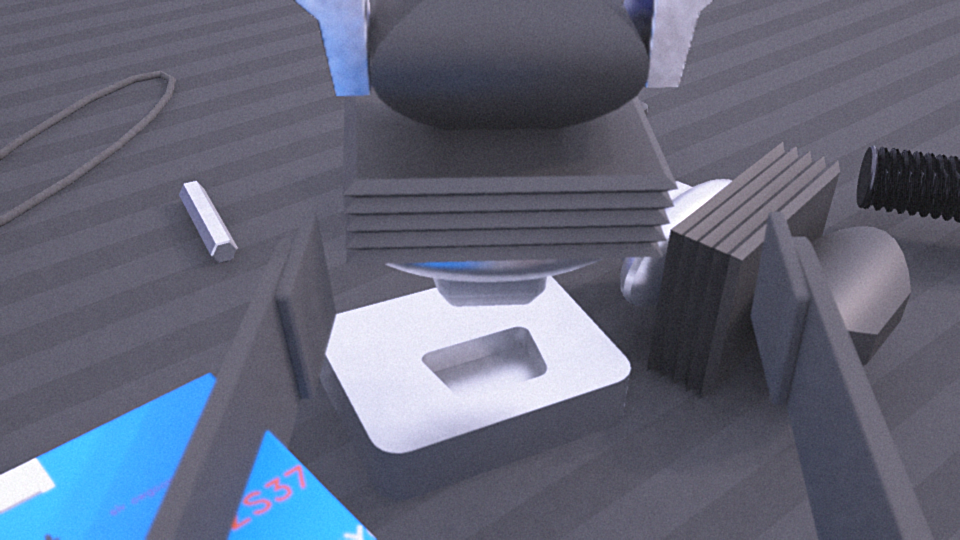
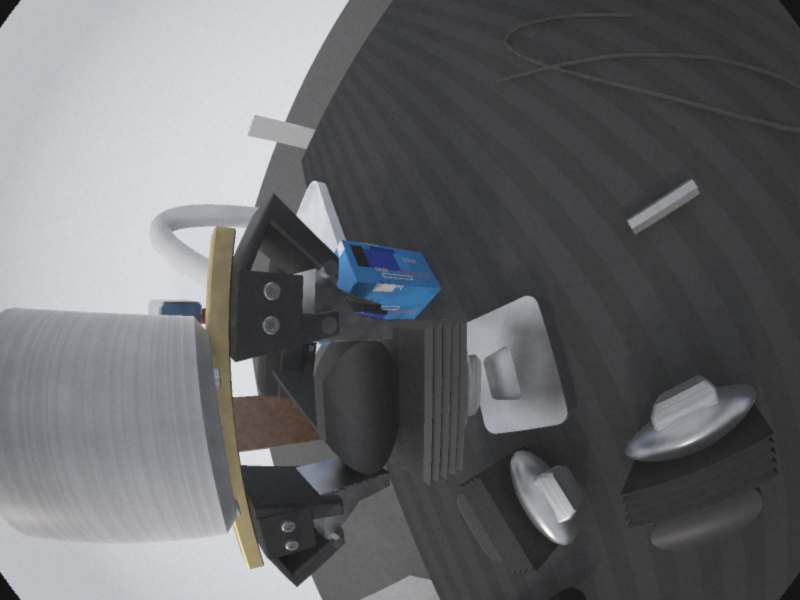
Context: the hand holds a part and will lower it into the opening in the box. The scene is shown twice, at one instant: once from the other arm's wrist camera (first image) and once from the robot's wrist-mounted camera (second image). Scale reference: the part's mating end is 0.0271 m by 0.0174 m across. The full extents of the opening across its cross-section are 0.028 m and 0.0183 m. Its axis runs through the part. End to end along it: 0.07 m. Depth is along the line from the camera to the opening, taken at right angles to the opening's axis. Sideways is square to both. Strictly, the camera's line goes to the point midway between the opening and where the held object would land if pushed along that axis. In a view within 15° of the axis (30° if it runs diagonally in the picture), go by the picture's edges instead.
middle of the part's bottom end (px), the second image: (469,381)
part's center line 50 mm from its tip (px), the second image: (372,401)
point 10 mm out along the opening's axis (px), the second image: (490,379)
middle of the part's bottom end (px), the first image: (487,283)
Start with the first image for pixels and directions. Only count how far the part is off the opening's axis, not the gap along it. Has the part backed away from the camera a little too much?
No
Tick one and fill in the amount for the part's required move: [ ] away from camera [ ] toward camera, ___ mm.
Away from camera, 2.0 mm
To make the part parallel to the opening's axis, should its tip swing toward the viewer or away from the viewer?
toward
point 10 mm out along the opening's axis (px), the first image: (490,328)
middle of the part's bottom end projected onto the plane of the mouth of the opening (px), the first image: (484,367)
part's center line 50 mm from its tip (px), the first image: (502,76)
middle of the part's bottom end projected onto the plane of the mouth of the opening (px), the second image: (498,373)
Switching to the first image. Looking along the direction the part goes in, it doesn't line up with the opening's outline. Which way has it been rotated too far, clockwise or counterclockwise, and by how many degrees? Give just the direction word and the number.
clockwise 20
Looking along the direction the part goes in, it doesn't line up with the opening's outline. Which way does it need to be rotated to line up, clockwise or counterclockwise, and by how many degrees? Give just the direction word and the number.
counterclockwise 20
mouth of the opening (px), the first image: (489,362)
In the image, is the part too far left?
Yes
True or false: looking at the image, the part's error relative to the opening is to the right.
False
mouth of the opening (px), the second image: (501,375)
